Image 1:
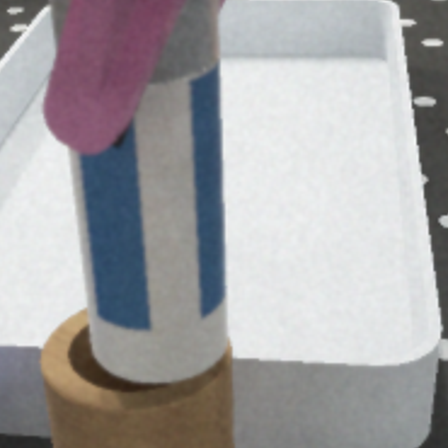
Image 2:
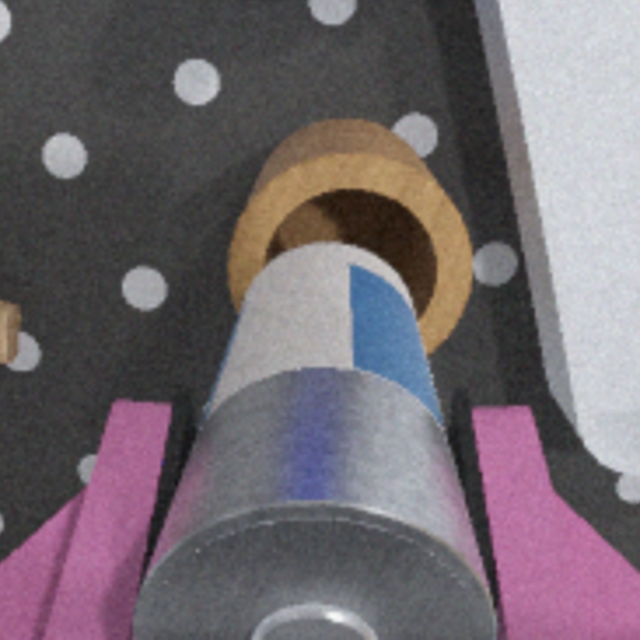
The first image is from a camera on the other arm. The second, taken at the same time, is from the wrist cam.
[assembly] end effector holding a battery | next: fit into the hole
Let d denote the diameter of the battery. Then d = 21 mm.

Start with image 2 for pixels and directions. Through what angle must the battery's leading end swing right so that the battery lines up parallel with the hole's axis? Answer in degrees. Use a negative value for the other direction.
-0.7
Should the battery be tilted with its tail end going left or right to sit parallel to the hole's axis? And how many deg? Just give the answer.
Right, 0.7°
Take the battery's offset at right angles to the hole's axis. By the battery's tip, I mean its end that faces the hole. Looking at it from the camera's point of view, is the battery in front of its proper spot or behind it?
behind
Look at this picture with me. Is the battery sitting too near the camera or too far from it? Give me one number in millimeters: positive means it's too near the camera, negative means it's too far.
-5.4 mm
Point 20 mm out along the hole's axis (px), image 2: [355, 316]
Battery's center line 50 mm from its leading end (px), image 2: [320, 505]
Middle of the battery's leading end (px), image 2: [327, 323]
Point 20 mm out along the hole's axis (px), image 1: [126, 241]
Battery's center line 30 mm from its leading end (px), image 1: [146, 167]
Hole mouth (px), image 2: [350, 271]
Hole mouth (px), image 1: [135, 348]
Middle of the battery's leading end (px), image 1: [160, 341]
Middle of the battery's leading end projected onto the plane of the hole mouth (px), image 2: [327, 312]
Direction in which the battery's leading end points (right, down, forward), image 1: [0.07, 0.84, 0.54]
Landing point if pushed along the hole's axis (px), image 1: [161, 364]
